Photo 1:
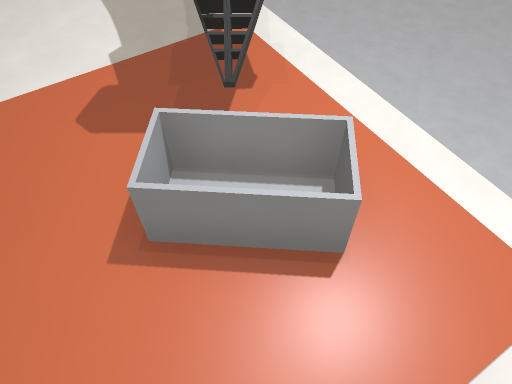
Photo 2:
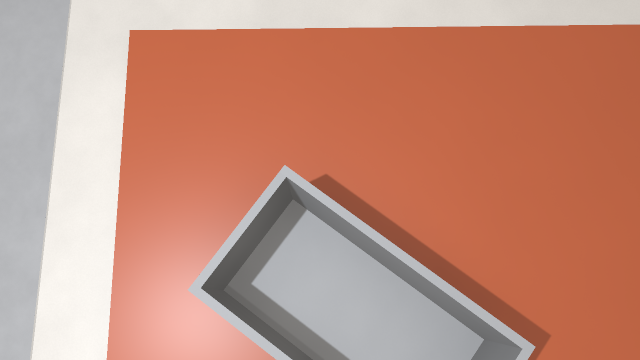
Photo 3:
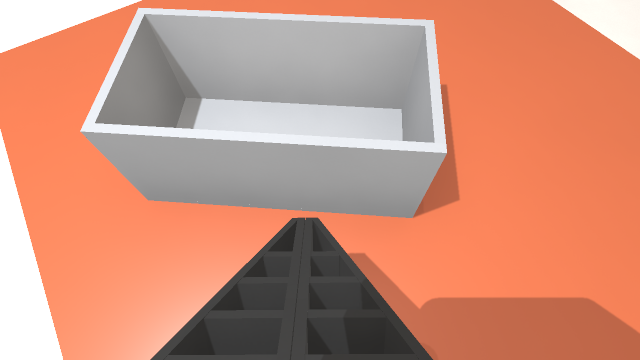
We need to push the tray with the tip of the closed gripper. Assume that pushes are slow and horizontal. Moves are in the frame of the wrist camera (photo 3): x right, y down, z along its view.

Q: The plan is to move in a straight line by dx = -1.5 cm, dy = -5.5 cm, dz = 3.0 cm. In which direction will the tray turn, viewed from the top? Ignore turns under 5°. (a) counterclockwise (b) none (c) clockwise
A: b
